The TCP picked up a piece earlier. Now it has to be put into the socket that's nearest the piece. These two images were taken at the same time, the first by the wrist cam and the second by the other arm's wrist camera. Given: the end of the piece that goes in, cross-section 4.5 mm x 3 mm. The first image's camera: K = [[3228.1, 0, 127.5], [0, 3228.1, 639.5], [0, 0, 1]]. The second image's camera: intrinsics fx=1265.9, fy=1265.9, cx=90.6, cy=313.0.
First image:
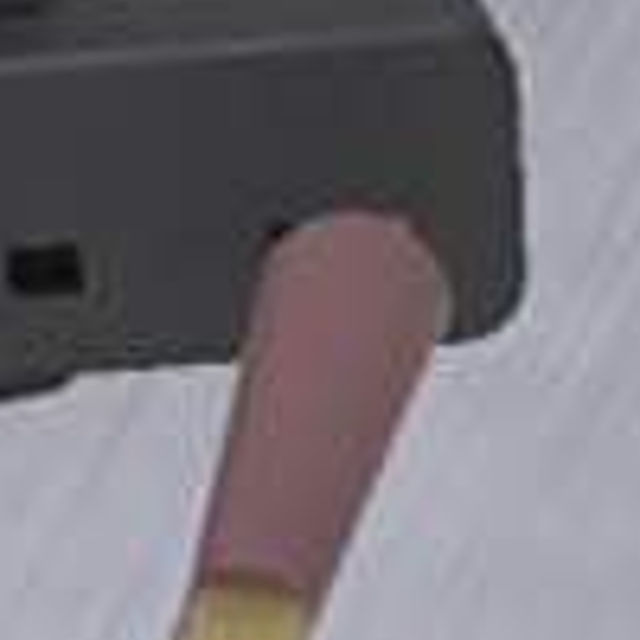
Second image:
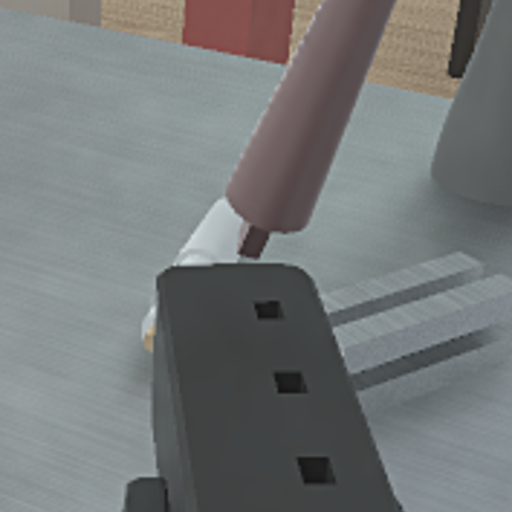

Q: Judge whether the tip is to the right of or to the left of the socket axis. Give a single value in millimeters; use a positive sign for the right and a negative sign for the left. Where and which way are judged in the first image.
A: +4.6

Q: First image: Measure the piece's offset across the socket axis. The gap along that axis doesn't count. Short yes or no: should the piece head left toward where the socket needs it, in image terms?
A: Yes
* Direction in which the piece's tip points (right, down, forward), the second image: [-0.25, 0.70, 0.67]
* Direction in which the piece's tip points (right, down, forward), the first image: [0.23, -0.60, 0.77]
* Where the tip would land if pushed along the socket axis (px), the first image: (368, 203)
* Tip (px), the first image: (376, 232)
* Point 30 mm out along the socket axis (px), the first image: (335, 384)
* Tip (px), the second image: (247, 247)
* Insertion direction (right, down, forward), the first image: [0.00, -0.38, 0.92]
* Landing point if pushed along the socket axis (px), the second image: (244, 295)

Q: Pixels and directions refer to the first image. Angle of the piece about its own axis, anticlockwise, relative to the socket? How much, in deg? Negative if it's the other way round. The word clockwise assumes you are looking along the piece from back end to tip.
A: -5

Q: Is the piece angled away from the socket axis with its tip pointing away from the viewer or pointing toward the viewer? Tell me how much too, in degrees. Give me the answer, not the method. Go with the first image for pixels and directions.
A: 12 degrees toward

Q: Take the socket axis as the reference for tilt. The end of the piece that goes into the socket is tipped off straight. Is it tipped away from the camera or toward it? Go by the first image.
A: toward
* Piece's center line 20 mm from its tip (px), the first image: (320, 399)
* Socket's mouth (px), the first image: (308, 248)
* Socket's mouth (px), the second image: (269, 310)
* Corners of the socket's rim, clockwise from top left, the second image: (253, 301), (279, 301), (285, 319), (258, 320)
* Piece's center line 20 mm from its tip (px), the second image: (301, 128)

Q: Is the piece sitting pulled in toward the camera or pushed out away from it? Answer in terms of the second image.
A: Pushed out away from the camera, 3.7 mm.
